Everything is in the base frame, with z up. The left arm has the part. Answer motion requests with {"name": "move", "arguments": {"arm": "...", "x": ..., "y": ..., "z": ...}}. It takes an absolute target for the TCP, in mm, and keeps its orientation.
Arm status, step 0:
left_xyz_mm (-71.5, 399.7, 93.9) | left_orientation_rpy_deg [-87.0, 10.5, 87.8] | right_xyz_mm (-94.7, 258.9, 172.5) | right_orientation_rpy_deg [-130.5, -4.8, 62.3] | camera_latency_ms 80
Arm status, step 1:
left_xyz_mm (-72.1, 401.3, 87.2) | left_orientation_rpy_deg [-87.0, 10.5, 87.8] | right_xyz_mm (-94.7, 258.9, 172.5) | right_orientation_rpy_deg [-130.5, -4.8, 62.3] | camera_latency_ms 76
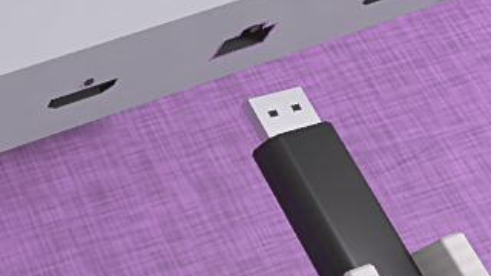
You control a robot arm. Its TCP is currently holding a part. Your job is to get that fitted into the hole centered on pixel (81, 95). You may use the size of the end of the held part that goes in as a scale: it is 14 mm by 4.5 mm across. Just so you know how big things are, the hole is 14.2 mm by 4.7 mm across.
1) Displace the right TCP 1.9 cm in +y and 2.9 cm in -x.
{"name": "move", "arguments": {"arm": "right", "x": -123.7, "y": 277.9, "z": 172.5}}
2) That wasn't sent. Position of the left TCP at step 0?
(-71.5, 399.7, 93.9)
